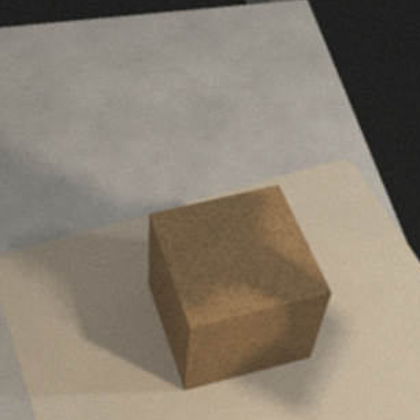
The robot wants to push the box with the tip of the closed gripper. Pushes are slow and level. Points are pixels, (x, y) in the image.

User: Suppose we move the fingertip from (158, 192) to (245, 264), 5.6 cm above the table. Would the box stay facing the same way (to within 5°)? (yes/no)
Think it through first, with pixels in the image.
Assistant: In the image, it goes mostly right.
The center of mass is at (231, 287). Projected to the push's height, it's at (233, 279).
The push's line passes above the center of mass.
Pushing right, above the center of mass, turns it clockwise.
Answer: no
